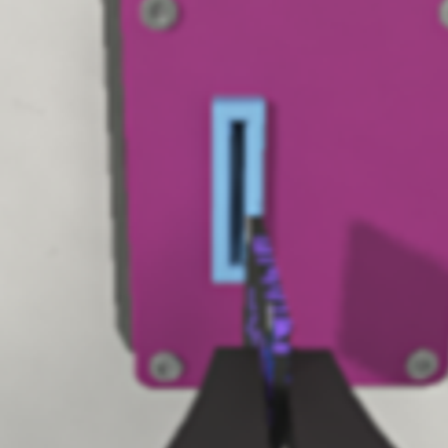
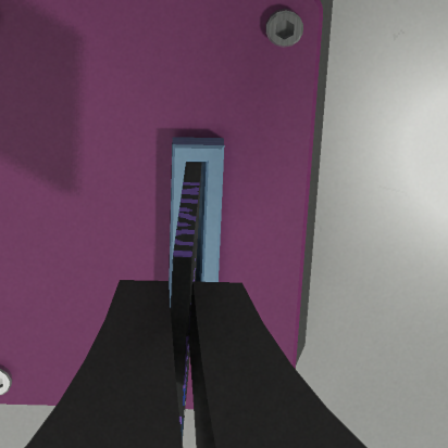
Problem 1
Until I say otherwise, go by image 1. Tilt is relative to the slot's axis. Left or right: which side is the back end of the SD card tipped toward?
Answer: Right
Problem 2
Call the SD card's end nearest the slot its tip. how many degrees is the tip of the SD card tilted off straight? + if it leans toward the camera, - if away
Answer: +2°
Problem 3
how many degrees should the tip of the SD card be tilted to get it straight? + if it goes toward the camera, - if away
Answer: -2°
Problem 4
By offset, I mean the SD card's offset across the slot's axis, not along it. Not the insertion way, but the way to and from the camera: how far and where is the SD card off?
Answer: 7.3 mm too far from the camera
